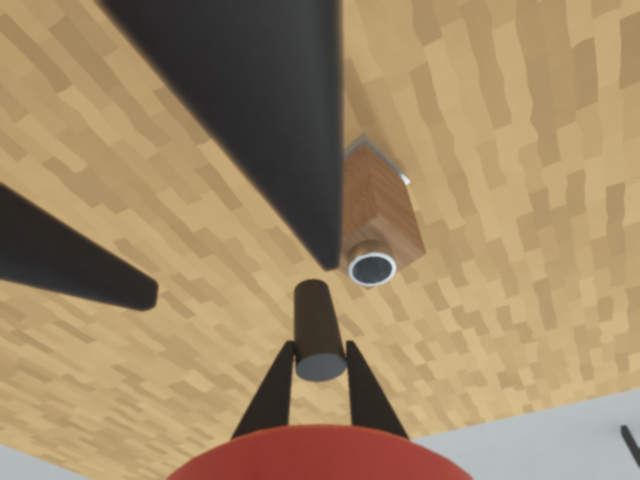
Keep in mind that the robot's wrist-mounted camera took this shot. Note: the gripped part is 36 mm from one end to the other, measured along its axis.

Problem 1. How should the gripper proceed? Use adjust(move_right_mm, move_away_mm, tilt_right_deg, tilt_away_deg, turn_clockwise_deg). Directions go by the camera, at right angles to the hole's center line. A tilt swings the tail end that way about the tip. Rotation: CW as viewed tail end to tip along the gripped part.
adjust(26.6, 3.1, -5, 0, 0)
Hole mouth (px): (372, 270)
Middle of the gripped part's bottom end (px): (311, 290)
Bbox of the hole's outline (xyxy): [351, 255, 392, 284]
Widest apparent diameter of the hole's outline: 41 px
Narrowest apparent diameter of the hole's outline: 28 px
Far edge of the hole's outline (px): (372, 284)
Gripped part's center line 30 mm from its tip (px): (319, 353)
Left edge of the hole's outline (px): (351, 272)
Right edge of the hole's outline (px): (392, 268)
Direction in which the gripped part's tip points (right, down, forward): [-0.11, -0.67, 0.74]
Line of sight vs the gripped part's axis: 49°
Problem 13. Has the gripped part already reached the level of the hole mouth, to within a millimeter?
No
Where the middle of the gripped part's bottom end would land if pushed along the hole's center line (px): (311, 270)
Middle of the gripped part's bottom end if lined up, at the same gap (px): (375, 290)
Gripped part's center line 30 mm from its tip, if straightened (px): (312, 353)
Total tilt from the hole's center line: 5°
